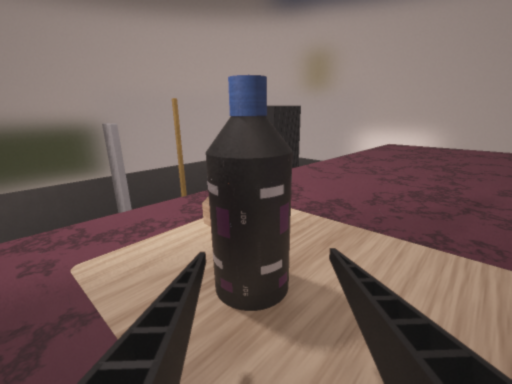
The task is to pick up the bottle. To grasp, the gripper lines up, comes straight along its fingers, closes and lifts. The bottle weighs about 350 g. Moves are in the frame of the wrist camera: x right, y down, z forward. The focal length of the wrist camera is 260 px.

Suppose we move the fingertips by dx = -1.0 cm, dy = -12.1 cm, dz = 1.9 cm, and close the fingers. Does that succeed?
No
